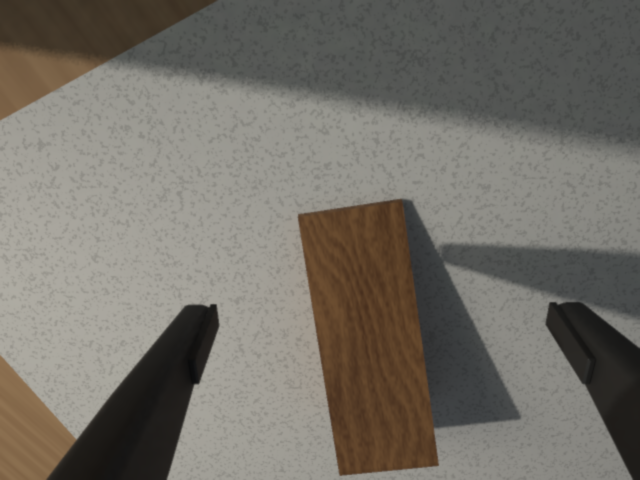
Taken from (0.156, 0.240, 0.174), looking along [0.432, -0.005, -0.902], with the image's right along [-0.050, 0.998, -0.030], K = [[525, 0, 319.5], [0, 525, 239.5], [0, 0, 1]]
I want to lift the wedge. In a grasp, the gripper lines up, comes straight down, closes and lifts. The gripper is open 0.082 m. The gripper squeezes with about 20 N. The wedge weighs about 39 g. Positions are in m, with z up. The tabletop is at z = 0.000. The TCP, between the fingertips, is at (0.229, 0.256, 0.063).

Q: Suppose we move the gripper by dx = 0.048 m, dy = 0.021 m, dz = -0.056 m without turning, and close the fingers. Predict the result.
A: It's held firmly, and lifts cleanly.
